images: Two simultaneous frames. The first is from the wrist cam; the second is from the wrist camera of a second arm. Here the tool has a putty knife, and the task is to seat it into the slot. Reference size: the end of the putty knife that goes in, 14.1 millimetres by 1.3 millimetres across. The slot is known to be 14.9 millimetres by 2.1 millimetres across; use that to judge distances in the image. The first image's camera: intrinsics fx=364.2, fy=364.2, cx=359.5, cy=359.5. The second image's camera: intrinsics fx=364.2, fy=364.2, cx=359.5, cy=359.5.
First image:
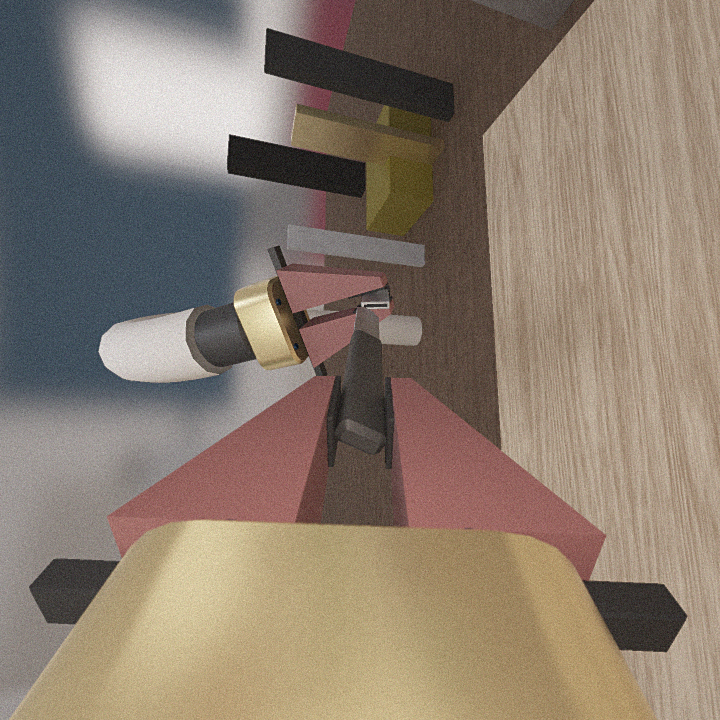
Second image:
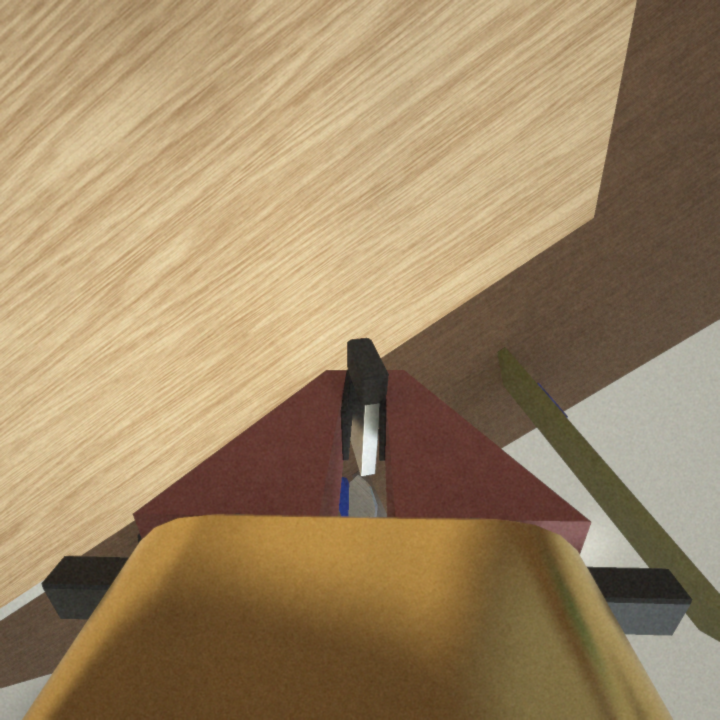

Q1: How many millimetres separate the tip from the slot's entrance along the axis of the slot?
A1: 8.3 mm
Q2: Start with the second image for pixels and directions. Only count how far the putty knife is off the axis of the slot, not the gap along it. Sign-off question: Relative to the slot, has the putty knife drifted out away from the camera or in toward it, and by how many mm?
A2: In toward the camera, 4.5 mm
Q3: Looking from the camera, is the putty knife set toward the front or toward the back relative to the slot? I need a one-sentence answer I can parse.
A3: It is set toward the front.
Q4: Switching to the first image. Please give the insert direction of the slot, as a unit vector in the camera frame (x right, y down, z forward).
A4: [0.04, -0.40, 0.91]
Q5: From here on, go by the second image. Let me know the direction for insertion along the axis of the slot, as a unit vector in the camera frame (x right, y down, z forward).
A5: [0.03, -0.82, -0.57]
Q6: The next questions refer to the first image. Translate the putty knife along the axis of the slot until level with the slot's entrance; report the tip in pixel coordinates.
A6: (368,305)
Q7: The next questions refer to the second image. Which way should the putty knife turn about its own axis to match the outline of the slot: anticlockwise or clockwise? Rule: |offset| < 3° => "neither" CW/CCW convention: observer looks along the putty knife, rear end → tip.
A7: Anticlockwise
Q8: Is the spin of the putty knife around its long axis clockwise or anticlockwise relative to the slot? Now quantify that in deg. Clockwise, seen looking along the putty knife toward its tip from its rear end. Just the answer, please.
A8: 29° clockwise
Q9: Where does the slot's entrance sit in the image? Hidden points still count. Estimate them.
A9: (361,455)
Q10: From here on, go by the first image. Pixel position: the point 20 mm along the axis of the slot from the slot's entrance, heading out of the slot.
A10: (375,314)
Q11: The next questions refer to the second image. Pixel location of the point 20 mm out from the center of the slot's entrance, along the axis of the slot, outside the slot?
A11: (360,489)
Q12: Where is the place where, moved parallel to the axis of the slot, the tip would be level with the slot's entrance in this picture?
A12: (364,465)
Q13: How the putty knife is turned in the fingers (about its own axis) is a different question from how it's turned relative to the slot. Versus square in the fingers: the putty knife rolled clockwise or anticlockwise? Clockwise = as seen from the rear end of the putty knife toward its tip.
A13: Clockwise
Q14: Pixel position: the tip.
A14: (363,480)
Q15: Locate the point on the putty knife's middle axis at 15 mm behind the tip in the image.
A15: (362,505)
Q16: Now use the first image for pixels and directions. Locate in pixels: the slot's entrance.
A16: (375,305)
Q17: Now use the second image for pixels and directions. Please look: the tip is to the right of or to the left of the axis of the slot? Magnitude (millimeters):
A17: 1.3 mm right
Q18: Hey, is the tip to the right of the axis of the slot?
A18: Yes
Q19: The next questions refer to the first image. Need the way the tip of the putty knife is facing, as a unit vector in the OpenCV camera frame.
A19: [0.04, -0.40, 0.91]
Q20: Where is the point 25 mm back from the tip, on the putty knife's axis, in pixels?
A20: (367,321)
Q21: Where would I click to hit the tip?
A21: (368,309)
